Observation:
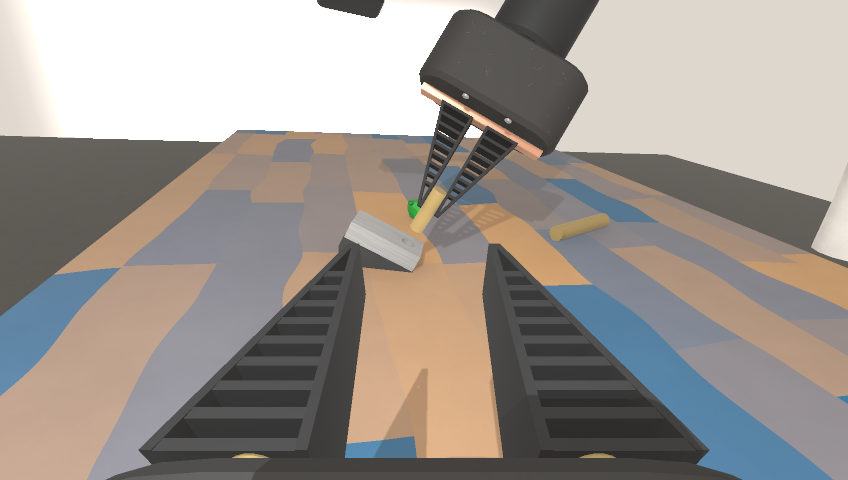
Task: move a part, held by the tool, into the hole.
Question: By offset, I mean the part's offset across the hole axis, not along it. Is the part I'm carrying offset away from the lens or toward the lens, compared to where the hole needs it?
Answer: It's offset toward the lens.

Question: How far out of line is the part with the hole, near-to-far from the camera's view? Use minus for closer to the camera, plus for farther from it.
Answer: -7 mm

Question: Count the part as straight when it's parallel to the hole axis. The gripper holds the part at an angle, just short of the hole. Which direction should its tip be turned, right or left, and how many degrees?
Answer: Right, 3 degrees

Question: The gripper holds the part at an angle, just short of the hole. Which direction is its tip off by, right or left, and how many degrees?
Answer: Left, 3 degrees
